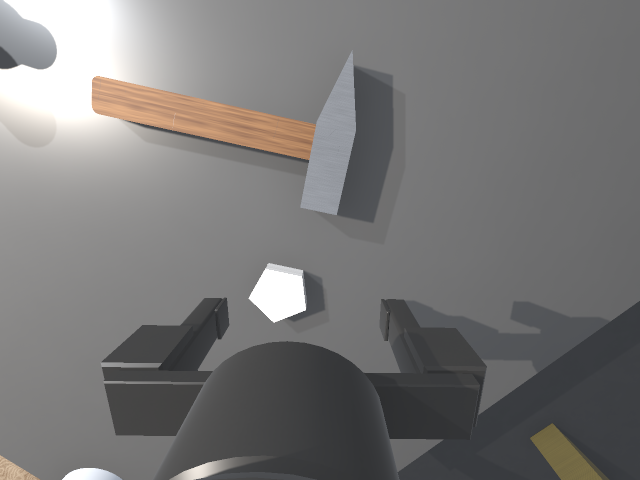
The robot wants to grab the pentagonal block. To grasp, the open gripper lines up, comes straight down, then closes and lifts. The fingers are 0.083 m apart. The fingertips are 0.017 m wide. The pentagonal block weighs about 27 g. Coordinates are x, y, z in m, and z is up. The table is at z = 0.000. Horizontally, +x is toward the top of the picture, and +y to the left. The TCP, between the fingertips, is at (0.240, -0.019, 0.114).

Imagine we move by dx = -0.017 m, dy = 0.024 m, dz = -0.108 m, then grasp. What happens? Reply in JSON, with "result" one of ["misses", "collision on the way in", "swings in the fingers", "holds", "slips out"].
{"result": "holds"}

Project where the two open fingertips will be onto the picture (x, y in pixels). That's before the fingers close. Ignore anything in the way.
(241, 269) and (330, 270)

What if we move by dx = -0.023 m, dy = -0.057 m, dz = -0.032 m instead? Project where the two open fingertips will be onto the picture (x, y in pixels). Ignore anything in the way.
(331, 319) and (454, 320)

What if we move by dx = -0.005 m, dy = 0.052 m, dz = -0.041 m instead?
(173, 287) and (292, 288)

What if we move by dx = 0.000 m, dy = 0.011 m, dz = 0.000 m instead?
(208, 311) and (360, 312)

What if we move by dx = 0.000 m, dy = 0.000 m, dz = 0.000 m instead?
(229, 311) and (380, 312)
